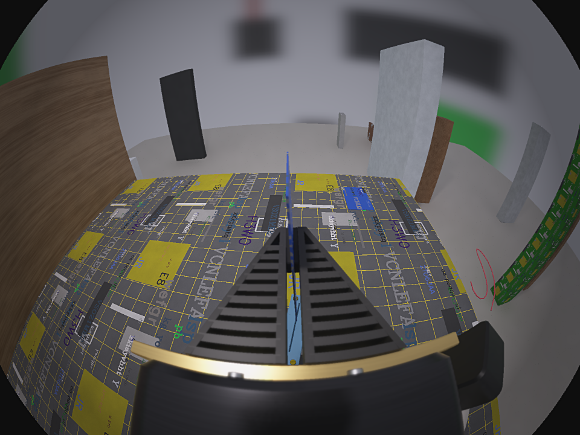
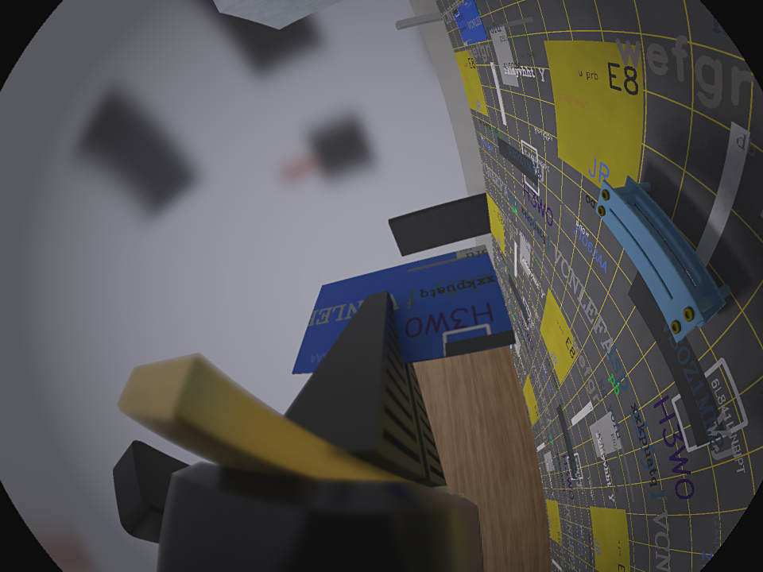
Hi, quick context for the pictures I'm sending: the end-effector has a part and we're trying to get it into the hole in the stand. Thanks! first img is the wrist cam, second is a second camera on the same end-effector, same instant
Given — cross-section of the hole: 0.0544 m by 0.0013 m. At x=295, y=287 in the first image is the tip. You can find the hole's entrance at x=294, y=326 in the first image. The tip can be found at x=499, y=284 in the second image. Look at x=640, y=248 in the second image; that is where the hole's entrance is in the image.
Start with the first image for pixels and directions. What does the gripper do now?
Tilt the part's tail end 2° to the right and 5° toward the viewer, pivoting on its tip. Roll it 12° clockwise, as seen from its tail end. Shift the part 1 mm to the left and 2 mm toward the viewer. Then slide it straight in.

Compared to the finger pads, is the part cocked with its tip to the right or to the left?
Right

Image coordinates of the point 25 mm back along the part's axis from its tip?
x=293, y=263

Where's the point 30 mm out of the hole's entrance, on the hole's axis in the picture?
x=294, y=314

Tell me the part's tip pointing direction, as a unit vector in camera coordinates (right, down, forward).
[0.06, 0.83, 0.56]

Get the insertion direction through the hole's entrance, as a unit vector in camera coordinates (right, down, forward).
[0.02, 0.78, 0.63]

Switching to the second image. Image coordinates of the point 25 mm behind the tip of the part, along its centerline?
x=437, y=298

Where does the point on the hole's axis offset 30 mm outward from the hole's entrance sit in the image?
x=592, y=263

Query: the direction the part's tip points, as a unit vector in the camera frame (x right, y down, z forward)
[0.92, -0.22, -0.32]

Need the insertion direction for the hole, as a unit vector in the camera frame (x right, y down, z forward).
[0.94, -0.25, -0.23]

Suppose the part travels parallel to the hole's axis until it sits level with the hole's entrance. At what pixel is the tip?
x=637, y=244

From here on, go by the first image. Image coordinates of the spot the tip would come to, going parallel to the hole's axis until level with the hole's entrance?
x=295, y=324

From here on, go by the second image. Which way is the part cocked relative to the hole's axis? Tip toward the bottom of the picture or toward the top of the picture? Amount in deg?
2° down

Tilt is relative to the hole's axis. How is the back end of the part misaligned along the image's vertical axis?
Tilted up
